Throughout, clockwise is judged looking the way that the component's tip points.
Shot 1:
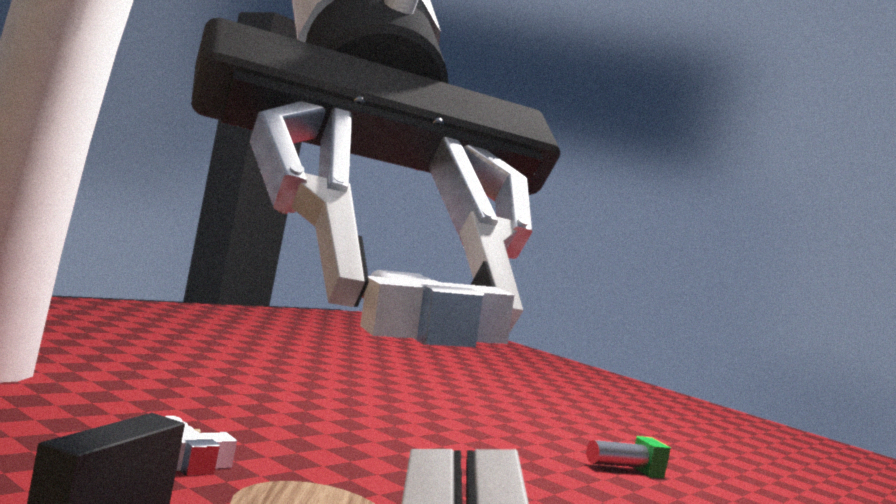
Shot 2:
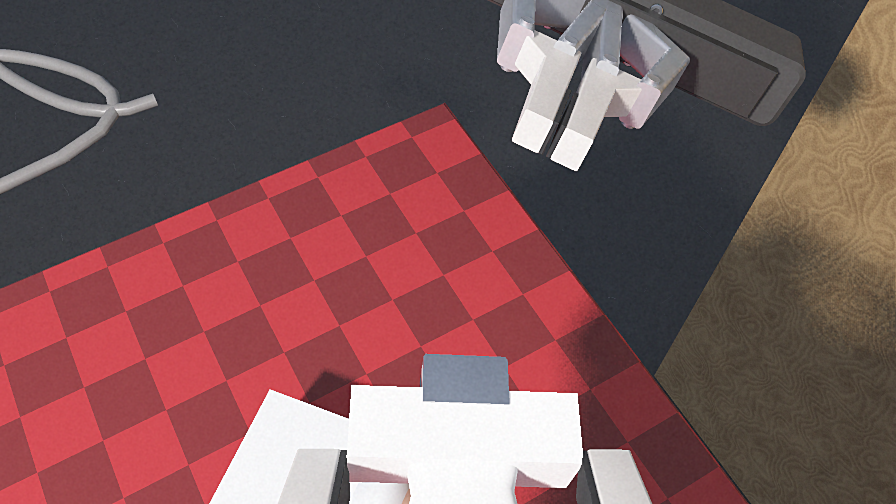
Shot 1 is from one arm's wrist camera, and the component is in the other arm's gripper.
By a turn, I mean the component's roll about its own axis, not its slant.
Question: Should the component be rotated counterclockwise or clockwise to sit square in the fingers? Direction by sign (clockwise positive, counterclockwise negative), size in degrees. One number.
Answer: -5.1
